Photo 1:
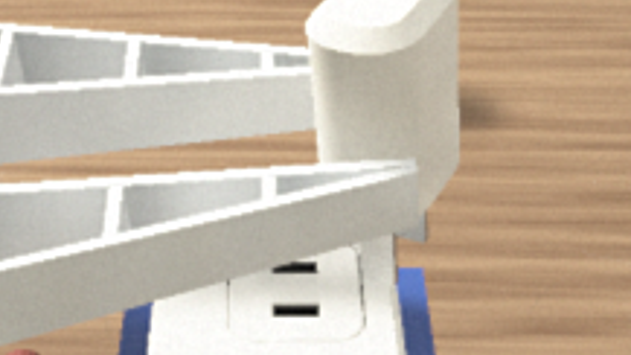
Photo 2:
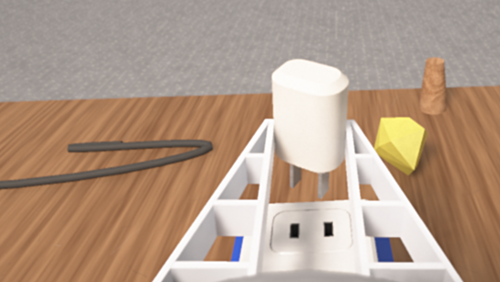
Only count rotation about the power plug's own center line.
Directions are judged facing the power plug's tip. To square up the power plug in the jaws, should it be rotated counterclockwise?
No
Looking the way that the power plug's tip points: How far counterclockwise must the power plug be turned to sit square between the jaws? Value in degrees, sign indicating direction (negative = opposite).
29
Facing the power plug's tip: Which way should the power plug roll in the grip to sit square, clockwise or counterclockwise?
Clockwise
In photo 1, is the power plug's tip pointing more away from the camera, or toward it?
Away
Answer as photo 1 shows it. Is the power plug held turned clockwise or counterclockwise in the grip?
Clockwise
